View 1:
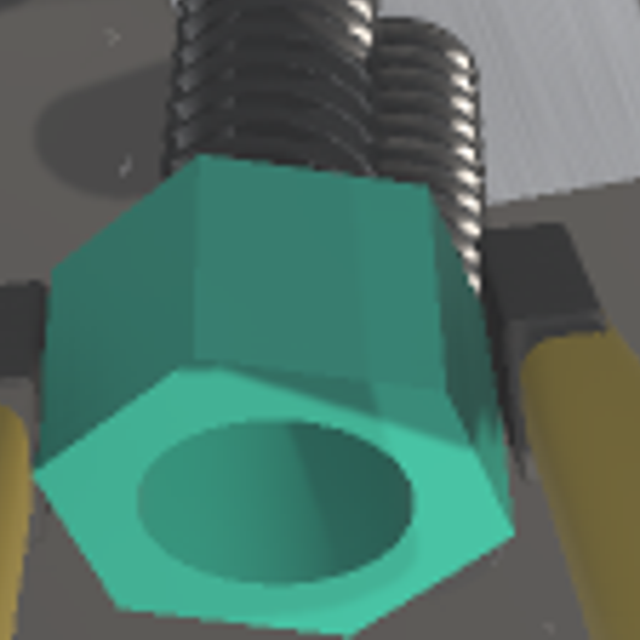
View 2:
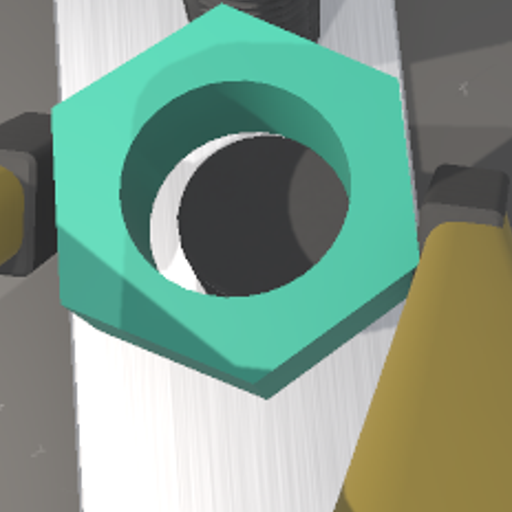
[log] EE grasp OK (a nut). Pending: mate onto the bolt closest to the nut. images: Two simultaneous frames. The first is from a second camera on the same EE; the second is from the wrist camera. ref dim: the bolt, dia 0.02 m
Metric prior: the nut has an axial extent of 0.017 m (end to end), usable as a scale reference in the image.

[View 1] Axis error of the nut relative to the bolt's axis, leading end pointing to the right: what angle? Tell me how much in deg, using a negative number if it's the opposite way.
-3
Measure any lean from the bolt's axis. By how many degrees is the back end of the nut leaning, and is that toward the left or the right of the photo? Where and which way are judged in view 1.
3°, toward the right.
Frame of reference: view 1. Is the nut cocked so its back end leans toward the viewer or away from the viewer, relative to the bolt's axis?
Away
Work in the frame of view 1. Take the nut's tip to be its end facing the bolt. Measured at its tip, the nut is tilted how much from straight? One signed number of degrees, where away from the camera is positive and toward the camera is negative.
-2°
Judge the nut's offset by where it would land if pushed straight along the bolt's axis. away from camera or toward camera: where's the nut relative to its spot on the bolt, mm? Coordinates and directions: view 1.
toward camera, 2 mm
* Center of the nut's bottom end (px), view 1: (273, 294)
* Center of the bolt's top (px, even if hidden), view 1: (266, 252)
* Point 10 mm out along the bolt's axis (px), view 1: (260, 362)
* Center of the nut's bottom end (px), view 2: (252, 226)
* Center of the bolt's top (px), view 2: (267, 217)
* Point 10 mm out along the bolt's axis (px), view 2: (264, 199)
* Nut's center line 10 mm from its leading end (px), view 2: (243, 204)
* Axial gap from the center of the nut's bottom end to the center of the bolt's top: 6 mm
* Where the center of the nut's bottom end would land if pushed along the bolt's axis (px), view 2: (254, 235)
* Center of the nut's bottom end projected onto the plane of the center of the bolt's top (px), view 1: (276, 235)
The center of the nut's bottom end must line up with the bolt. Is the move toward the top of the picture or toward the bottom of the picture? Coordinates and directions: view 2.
Up
